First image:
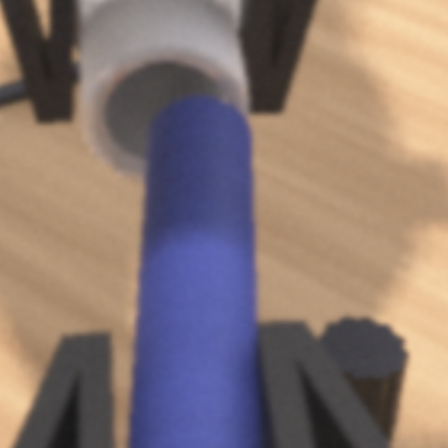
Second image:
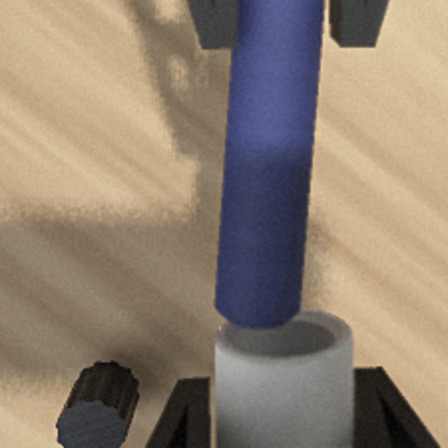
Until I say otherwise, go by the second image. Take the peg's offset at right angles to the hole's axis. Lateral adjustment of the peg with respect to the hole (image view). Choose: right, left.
Right

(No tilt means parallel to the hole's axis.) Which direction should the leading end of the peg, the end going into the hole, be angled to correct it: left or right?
right

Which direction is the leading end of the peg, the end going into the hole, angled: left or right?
left
